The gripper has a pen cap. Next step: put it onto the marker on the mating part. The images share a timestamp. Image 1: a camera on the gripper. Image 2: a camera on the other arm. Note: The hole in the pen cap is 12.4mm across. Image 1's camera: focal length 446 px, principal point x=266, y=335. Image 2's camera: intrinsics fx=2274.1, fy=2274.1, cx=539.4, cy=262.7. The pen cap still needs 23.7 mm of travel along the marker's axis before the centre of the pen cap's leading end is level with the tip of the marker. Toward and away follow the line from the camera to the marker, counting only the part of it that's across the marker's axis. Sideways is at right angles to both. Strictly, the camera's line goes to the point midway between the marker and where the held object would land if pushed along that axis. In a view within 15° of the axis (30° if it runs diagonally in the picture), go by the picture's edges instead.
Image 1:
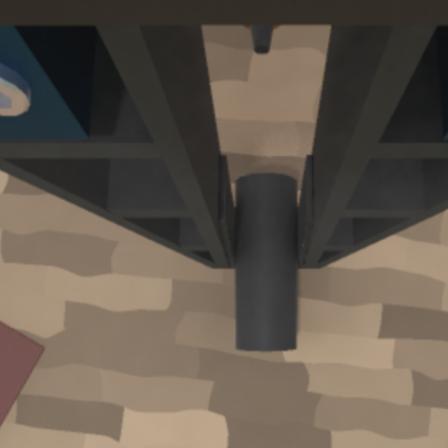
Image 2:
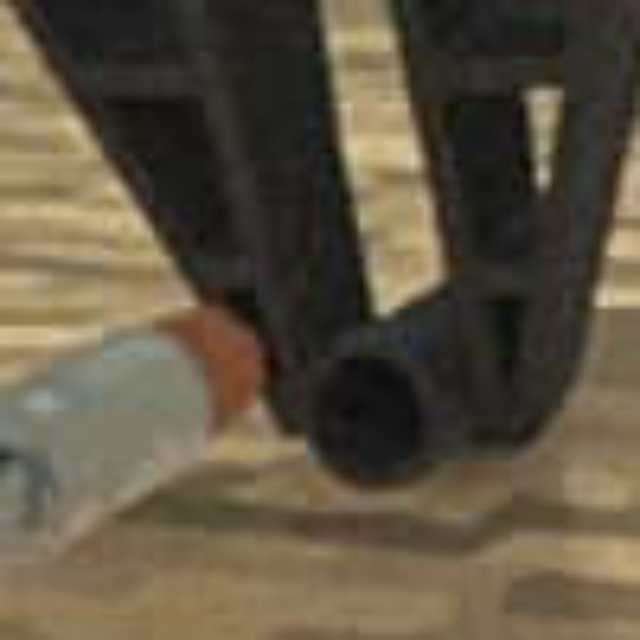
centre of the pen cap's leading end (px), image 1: x=266, y=181
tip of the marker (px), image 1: x=261, y=50
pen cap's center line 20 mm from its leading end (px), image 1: x=266, y=263
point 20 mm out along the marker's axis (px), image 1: x=261, y=146
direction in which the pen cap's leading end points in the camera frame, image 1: [0.00, -1.00, -0.06]
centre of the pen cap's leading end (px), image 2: x=368, y=416
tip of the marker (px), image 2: x=247, y=344
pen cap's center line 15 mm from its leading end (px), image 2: x=430, y=374
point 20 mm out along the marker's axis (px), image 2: x=347, y=289
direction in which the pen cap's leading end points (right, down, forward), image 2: [-0.36, 0.23, -0.90]
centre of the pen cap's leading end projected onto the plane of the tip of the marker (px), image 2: x=253, y=494
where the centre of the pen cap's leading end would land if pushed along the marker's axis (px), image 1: x=266, y=82
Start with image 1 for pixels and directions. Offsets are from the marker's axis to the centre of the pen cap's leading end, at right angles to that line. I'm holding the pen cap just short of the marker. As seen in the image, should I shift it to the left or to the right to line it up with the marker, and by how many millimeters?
To the left, 1.0 mm
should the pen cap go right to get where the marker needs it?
no
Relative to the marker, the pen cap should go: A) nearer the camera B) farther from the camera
A
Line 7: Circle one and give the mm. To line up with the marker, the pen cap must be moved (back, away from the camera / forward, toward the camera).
Forward, toward the camera, 13.8 mm
